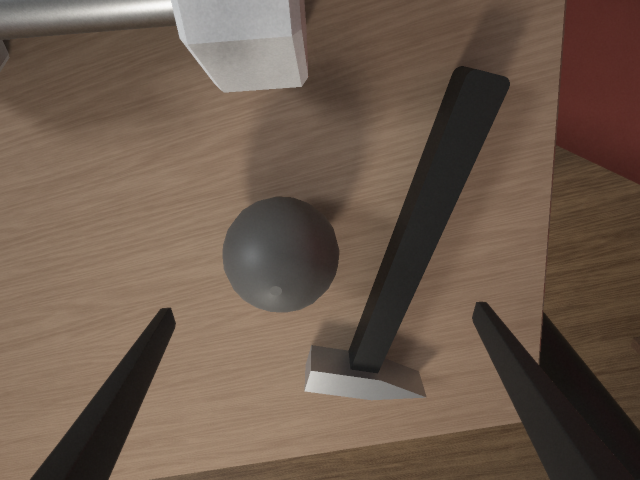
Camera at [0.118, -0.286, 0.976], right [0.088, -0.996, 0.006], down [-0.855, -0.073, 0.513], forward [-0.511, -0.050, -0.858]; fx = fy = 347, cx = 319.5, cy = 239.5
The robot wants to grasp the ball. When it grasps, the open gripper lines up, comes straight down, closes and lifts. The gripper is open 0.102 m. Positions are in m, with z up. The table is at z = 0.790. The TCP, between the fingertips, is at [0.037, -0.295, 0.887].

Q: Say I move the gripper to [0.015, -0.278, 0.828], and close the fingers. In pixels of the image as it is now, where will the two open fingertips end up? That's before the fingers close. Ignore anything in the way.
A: [186, 265] and [384, 261]

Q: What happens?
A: It's held firmly, and lifts cleanly.

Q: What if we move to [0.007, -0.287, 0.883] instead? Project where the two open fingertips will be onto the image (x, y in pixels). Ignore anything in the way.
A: [166, 363] and [426, 358]

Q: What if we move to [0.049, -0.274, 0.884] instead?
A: [107, 278] and [419, 272]
